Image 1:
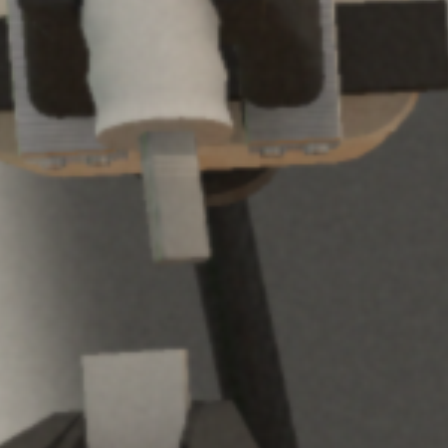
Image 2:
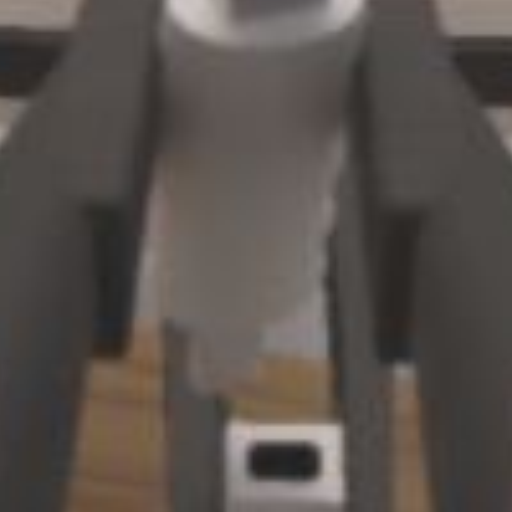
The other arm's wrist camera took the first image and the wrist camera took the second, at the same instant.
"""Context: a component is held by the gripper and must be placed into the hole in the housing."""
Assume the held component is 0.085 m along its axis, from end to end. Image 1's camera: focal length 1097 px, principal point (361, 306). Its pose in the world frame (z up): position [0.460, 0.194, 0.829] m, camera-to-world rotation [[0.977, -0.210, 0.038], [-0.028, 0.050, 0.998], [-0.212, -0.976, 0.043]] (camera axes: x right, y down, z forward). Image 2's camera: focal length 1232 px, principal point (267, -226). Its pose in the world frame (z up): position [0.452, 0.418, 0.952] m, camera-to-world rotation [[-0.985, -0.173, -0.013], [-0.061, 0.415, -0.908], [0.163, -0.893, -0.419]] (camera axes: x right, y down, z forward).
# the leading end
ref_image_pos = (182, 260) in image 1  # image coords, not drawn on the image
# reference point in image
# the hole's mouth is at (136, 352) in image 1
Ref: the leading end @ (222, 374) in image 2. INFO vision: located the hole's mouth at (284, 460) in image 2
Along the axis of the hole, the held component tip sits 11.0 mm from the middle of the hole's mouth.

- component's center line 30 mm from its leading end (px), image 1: (152, 32)
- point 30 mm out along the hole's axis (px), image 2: (292, 244)
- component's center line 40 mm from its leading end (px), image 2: (257, 81)
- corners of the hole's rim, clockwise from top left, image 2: (249, 442), (319, 444), (320, 479), (248, 478)
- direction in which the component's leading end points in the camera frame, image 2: [-0.09, 0.86, 0.50]
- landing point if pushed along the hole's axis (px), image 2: (222, 448)
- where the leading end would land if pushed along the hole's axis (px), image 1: (187, 349)
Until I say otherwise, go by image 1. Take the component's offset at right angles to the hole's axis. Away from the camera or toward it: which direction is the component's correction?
Away from the camera.
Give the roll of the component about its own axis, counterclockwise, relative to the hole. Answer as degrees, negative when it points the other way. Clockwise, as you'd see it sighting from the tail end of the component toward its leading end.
23.4
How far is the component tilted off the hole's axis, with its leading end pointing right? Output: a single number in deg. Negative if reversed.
3.6
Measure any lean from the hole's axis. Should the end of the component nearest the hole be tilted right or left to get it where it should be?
left
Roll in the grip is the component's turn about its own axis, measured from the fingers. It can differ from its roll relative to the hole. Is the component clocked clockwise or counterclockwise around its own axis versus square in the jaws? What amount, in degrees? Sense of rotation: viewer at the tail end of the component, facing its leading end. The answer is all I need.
counterclockwise, 23.2°
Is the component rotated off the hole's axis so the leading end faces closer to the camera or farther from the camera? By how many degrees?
closer, 5.6°
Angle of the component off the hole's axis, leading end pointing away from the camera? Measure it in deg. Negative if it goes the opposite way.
-5.6
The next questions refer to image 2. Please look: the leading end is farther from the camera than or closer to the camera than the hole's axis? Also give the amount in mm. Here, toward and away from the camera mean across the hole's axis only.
farther, 1.3 mm
